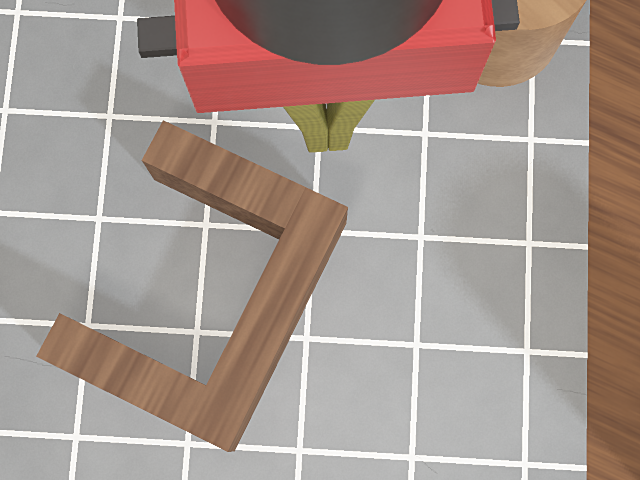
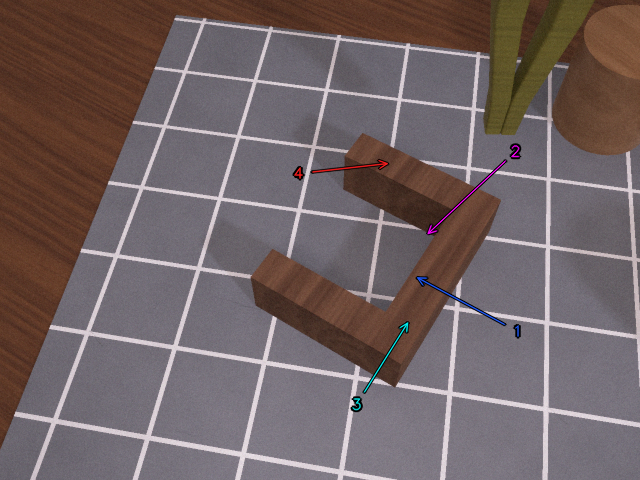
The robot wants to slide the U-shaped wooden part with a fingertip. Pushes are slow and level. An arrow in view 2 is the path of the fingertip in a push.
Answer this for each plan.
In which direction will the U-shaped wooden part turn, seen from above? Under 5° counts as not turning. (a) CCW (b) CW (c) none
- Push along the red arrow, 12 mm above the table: b
